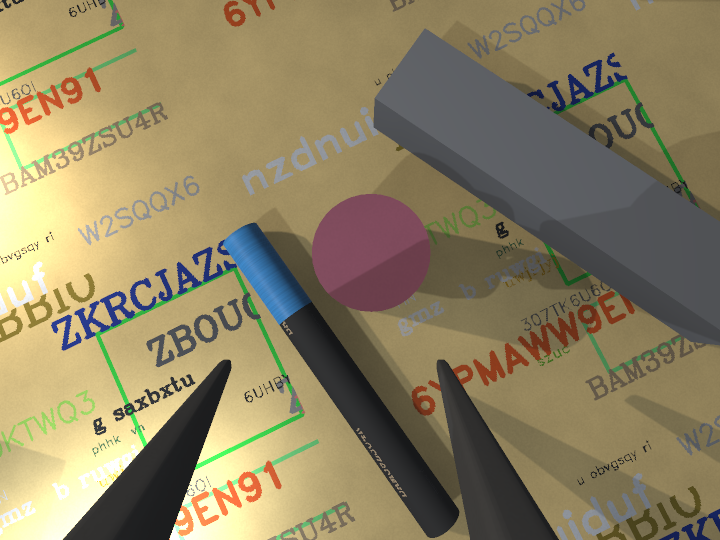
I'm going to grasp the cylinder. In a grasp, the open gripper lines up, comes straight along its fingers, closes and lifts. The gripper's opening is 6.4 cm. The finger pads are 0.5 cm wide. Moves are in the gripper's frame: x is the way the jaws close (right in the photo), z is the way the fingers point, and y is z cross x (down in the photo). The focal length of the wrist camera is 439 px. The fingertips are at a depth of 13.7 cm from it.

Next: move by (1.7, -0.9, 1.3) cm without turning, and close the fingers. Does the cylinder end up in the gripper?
No.

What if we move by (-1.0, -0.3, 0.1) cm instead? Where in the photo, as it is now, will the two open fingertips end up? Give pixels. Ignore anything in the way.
(200, 355) and (405, 355)

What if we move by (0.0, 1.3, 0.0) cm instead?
(236, 397) and (433, 397)

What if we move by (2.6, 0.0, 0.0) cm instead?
(315, 364) and (522, 364)

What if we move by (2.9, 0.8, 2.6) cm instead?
(330, 339) and (503, 339)

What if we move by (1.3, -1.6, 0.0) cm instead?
(268, 320) and (484, 320)

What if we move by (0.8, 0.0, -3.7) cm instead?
(220, 463) and (493, 464)

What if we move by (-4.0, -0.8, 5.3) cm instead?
(167, 269) and (322, 269)

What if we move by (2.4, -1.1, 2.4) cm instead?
(314, 293) and (497, 293)
